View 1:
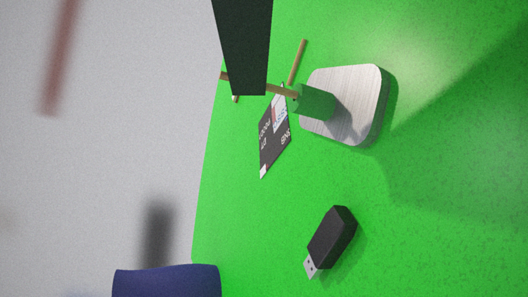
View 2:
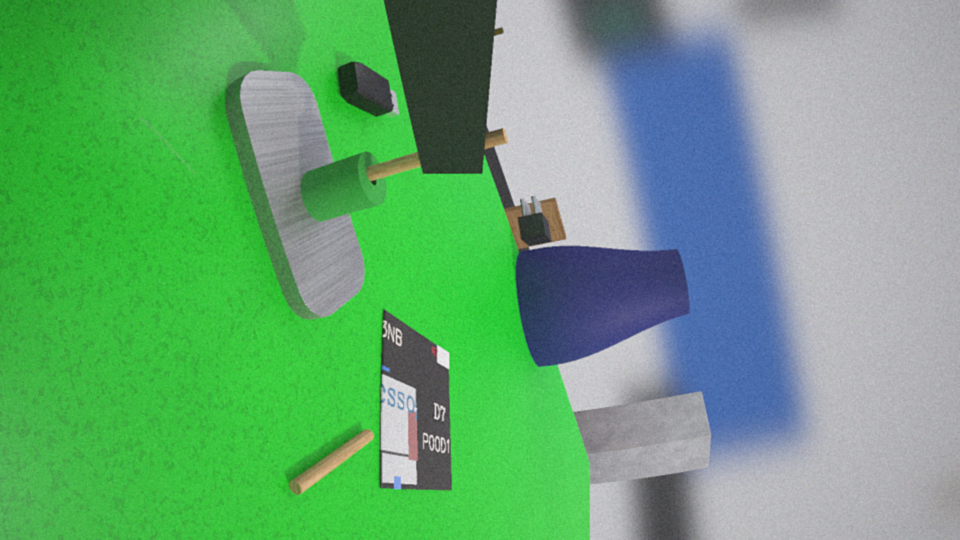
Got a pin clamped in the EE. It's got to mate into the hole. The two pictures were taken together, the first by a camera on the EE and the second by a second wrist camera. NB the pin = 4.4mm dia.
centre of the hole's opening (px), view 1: (294, 97)
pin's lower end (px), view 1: (296, 95)
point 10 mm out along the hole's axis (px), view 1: (278, 92)
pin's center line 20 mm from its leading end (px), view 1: (261, 85)
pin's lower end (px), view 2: (370, 173)
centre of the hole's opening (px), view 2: (372, 178)
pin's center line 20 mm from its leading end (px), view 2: (430, 155)
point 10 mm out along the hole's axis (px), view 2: (402, 169)
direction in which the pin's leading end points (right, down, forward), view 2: [-0.94, 0.19, 0.29]
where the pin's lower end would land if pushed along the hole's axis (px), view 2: (369, 173)
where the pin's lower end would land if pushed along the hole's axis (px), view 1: (296, 95)
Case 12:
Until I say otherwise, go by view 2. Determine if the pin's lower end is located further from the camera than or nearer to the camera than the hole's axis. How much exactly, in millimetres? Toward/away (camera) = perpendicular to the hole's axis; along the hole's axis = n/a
1 mm nearer
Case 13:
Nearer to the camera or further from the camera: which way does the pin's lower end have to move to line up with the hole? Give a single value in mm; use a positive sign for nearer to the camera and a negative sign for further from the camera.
-1
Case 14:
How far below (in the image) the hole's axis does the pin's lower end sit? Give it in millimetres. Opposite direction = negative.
-2
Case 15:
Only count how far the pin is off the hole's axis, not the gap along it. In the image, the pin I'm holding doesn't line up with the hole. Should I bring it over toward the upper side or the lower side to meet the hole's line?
lower
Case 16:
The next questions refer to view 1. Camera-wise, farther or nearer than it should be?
Nearer
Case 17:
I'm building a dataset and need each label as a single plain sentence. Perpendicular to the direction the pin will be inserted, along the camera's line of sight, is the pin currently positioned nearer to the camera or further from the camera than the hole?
It is positioned nearer to the camera.
